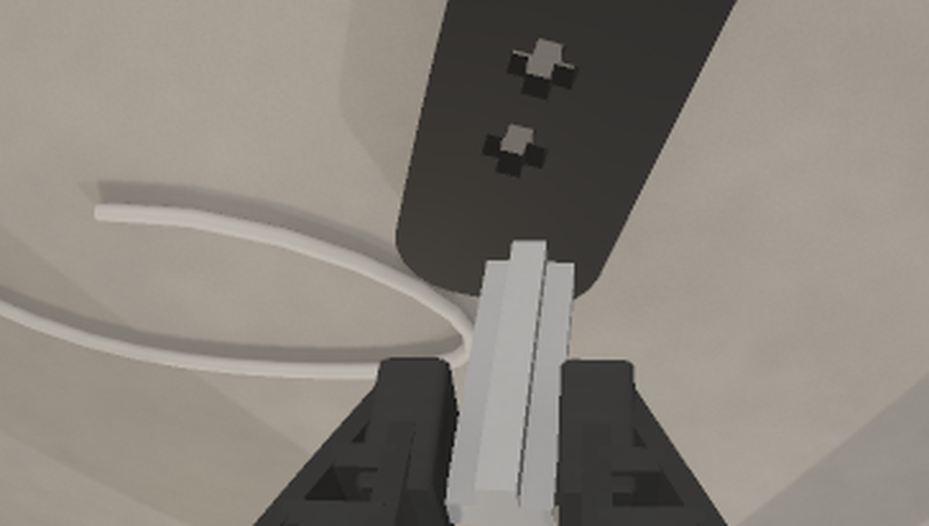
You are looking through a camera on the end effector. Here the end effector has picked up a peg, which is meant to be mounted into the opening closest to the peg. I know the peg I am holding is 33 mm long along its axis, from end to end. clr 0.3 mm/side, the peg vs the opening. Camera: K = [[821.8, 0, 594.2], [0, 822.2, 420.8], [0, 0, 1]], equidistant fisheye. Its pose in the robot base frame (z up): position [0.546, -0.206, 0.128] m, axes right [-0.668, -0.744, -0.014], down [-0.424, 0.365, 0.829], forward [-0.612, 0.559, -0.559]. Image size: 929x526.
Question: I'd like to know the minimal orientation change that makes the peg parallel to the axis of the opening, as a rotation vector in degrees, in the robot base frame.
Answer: [1, -2, 0]

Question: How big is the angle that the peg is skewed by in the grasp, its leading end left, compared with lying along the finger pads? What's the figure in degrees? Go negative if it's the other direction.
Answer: -3

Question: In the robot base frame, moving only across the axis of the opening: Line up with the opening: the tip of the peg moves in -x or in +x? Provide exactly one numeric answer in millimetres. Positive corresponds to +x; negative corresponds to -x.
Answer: 1

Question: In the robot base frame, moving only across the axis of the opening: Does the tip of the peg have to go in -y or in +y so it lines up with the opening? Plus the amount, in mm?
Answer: 1 mm +y

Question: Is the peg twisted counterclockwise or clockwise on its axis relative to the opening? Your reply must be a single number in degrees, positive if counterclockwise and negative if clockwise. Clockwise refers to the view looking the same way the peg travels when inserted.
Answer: 17

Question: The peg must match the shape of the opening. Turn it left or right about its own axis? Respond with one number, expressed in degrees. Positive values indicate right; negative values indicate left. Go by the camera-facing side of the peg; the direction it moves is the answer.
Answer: 17

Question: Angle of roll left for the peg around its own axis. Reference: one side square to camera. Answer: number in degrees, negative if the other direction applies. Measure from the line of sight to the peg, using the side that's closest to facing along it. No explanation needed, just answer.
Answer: 8

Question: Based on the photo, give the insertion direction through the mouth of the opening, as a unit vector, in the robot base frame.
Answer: [0.00, 0.00, -1.00]

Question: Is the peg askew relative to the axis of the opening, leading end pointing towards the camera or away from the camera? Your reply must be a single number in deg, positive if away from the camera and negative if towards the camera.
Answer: 0

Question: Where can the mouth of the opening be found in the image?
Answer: (542,70)

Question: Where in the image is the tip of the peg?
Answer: (531,272)

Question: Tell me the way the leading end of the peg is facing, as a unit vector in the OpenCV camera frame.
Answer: [0.05, -0.82, 0.57]

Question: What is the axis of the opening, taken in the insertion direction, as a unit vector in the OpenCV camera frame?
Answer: [0.01, -0.83, 0.56]

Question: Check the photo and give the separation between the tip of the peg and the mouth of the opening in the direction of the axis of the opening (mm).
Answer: 46

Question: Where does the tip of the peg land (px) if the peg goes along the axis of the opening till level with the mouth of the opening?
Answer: (551,69)

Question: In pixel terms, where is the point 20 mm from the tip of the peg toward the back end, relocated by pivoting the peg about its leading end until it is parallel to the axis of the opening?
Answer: (519,411)

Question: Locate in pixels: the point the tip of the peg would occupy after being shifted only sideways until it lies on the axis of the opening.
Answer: (520,273)

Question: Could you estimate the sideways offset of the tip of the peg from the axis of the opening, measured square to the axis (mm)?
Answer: 1
